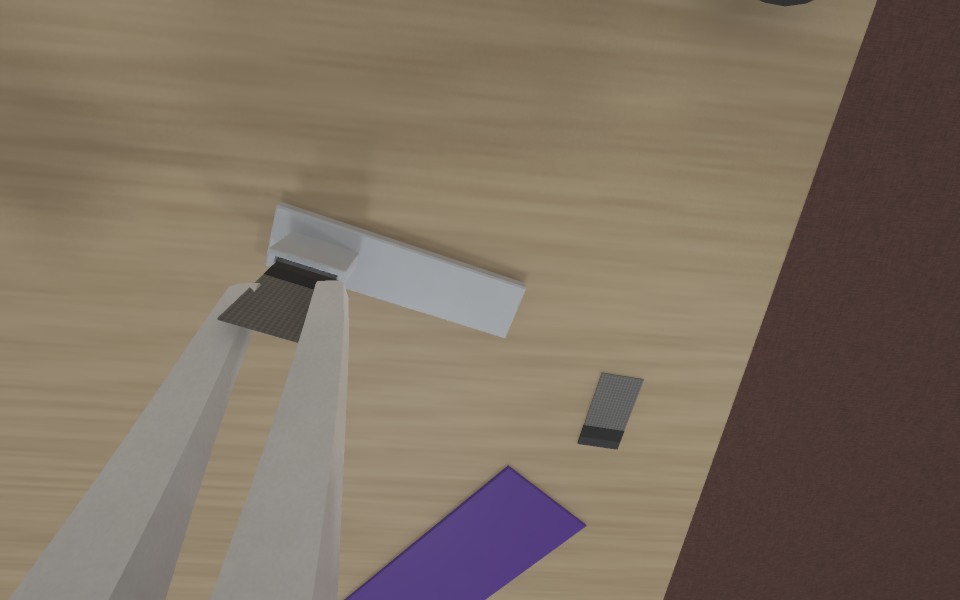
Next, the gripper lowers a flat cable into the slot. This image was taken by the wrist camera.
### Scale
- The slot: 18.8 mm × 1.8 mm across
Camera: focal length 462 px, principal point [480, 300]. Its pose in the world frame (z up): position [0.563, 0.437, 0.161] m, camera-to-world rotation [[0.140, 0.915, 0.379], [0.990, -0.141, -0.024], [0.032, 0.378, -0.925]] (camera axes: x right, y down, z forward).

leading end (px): [307, 271]
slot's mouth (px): [305, 268]
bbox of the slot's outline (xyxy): [273, 256, 336, 280]
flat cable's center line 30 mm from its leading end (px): [269, 318]
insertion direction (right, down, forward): [-0.03, -0.38, 0.93]
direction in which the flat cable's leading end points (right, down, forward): [-0.03, -0.42, 0.91]
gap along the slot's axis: 4.0 mm
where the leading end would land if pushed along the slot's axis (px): [311, 267]
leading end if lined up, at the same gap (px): [301, 273]
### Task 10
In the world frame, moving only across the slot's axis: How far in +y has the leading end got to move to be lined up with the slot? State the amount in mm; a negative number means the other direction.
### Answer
-2.0
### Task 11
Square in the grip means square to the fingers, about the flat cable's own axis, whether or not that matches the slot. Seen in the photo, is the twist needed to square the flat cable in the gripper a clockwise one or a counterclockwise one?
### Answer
It's a counterclockwise twist.
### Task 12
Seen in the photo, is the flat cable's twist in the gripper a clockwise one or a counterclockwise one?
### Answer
It's a clockwise twist.
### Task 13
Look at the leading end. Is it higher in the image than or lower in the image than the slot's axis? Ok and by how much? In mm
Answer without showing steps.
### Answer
higher, 0.4 mm
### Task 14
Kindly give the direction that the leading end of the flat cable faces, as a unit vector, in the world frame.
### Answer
[-0.05, 0.01, -1.00]
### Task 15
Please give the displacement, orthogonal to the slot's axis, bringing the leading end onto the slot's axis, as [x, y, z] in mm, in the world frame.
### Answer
[0.1, -2.0, 0.0]
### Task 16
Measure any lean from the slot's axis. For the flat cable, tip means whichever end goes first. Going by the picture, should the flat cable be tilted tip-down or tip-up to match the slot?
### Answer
tip-down
